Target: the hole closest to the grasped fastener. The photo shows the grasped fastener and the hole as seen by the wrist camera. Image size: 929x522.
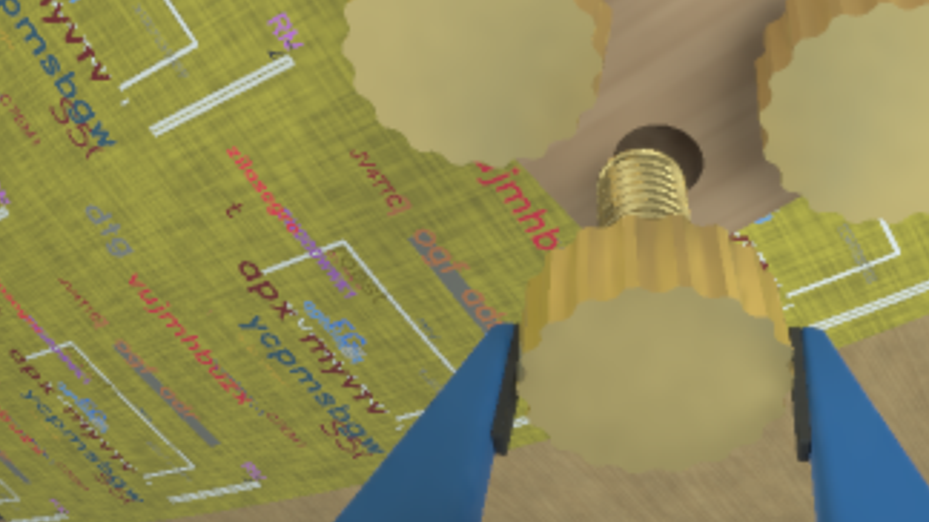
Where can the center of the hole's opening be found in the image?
(658, 162)
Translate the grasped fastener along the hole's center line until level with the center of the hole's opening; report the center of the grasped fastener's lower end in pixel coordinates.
(642, 172)
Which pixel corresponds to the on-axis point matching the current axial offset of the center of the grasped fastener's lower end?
(657, 172)
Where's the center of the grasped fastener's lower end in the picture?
(641, 183)
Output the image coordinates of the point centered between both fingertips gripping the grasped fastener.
(657, 336)
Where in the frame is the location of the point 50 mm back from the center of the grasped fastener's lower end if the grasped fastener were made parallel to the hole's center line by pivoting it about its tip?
(620, 391)
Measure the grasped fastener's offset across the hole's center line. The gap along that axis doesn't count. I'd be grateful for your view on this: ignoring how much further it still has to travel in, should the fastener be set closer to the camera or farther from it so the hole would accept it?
closer
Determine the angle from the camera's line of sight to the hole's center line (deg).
35 deg
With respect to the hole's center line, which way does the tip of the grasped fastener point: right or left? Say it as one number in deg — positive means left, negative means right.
6
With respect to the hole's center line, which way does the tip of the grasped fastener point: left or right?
left
